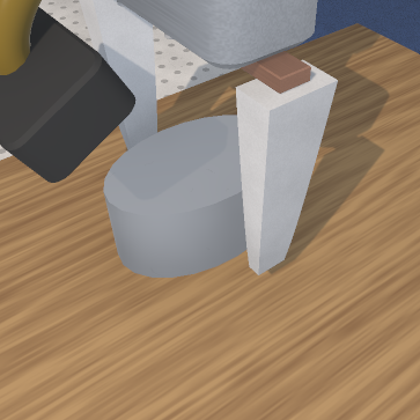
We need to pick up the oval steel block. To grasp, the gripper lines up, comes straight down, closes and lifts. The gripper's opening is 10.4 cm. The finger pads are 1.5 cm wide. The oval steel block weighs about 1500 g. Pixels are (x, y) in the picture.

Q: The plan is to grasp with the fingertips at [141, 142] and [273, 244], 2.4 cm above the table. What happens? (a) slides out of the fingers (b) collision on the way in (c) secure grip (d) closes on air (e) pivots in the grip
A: c
